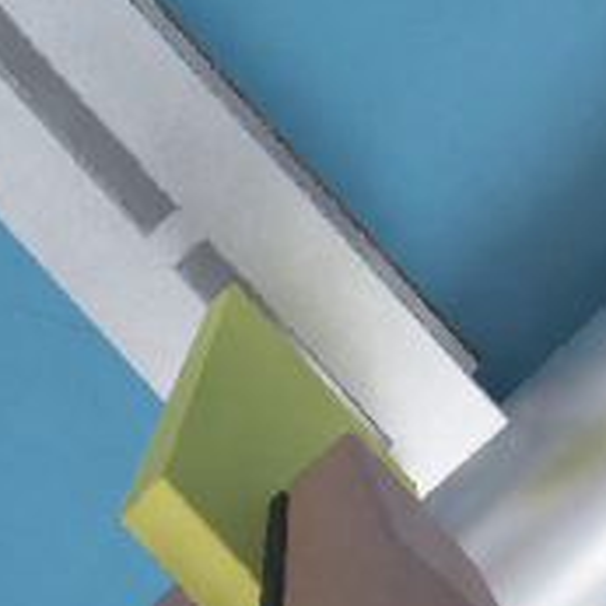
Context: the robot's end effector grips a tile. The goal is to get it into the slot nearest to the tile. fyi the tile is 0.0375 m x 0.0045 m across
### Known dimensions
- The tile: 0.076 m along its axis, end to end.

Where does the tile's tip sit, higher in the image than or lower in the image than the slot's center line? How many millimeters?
Lower, 4.8 mm
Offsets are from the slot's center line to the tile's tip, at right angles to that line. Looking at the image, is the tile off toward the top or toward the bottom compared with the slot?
It's off toward the bottom of the image.
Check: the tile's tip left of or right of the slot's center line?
Right
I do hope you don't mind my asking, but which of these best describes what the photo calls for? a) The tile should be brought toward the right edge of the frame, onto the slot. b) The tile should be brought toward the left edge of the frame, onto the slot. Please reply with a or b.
b
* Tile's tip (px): [312, 393]
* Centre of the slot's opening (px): [281, 354]
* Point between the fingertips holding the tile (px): [315, 592]
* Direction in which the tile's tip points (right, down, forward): [0.02, -0.02, 1.00]
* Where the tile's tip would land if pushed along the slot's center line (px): [312, 388]
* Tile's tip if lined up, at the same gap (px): [281, 359]
